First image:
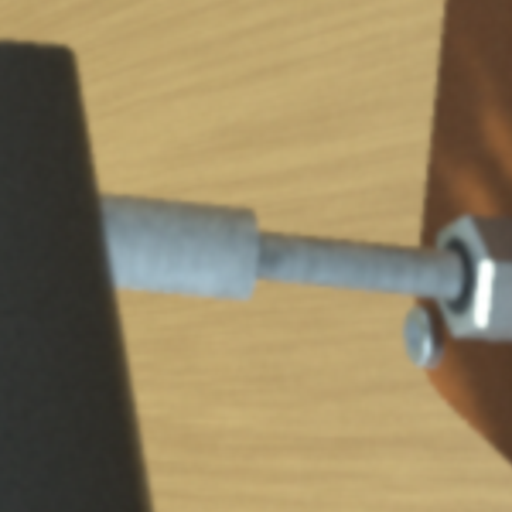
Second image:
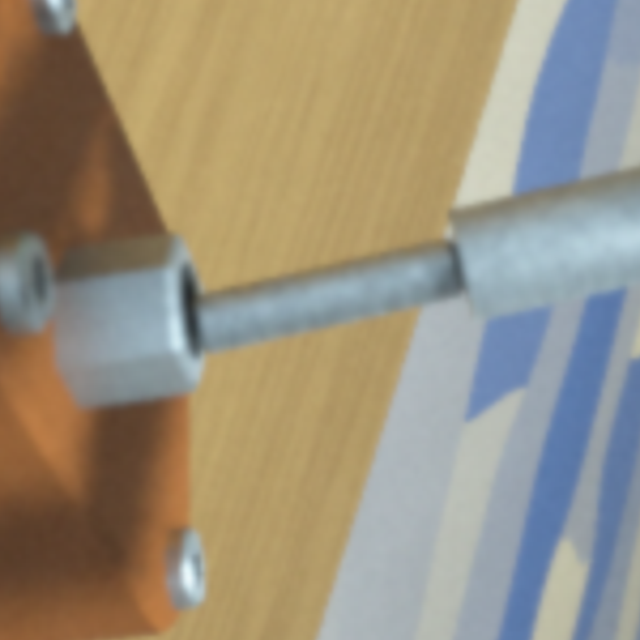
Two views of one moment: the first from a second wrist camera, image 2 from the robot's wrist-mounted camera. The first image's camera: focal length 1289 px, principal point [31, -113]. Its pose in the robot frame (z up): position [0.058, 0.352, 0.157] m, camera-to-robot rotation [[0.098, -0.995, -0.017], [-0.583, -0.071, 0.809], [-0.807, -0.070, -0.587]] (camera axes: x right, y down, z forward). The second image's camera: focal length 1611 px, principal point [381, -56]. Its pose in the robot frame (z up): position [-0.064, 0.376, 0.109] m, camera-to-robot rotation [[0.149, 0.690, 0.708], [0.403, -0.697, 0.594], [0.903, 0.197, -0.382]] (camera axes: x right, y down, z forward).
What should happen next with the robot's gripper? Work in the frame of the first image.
Tilt the held connector's rear end 2° toward the bottom of the picture and 5° to the near side, pivoting on its leading end. Shift the held connector 1.1 mm to the far side. Then slide it straight in.
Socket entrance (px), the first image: [457, 275]
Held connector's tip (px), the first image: [460, 275]
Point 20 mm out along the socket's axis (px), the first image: [229, 262]
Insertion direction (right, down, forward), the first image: [0.99, 0.10, 0.13]
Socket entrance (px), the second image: [190, 310]
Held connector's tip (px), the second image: [196, 326]
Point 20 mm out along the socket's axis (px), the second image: [488, 266]
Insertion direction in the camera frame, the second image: [-0.99, 0.16, 0.05]
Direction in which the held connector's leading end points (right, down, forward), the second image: [-0.98, 0.22, -0.03]
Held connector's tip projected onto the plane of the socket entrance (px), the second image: [191, 326]
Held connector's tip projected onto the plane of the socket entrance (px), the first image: [463, 275]
